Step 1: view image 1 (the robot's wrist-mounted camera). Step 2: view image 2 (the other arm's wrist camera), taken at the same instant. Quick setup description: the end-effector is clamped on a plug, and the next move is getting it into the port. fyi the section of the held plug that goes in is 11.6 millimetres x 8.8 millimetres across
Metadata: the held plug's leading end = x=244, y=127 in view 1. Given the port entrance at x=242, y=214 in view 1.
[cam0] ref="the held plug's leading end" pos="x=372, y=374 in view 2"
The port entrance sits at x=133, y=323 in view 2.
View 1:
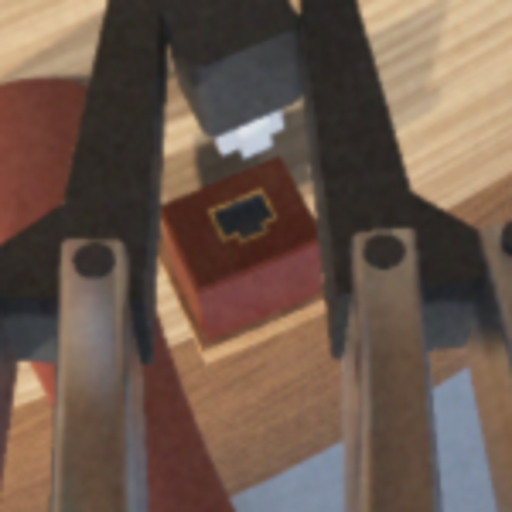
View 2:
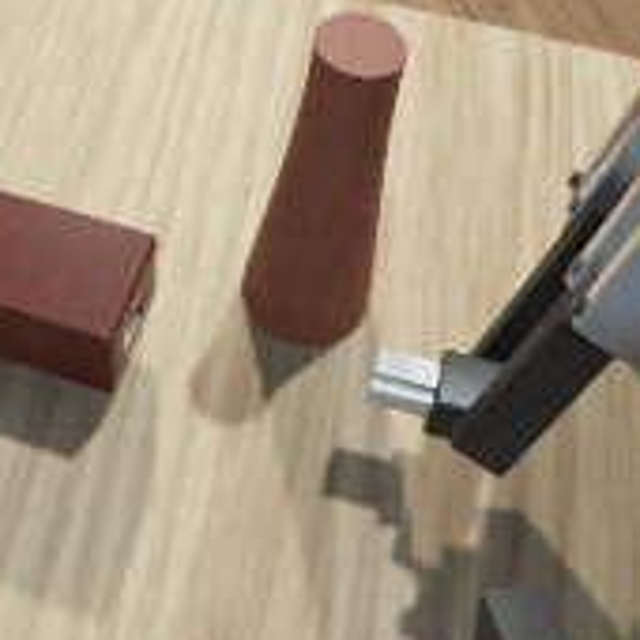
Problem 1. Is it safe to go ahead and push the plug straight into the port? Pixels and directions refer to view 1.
Not yet. Swing the plug's tail end 3° to the right, pivoting on its leading end. Shift the plug 1 mm to the left and 7 mm away from the viewer. Then push it straight in.
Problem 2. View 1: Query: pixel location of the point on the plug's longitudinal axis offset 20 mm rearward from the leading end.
x=236, y=71
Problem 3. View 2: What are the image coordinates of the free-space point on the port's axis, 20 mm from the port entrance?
x=211, y=347
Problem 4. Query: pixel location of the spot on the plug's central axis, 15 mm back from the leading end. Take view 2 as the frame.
x=433, y=390
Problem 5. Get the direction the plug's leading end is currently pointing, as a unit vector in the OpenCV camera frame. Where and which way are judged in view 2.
[-0.96, -0.26, 0.15]
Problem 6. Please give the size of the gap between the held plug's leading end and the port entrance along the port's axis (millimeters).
59
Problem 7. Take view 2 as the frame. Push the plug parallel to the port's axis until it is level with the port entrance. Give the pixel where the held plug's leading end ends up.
x=136, y=301
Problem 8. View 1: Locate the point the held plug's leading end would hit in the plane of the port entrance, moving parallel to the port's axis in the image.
x=249, y=243
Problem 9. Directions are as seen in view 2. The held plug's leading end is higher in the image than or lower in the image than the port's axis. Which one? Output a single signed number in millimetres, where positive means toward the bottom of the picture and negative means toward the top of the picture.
-5
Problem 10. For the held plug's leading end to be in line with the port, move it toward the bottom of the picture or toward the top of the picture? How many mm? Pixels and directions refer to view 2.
5 mm down
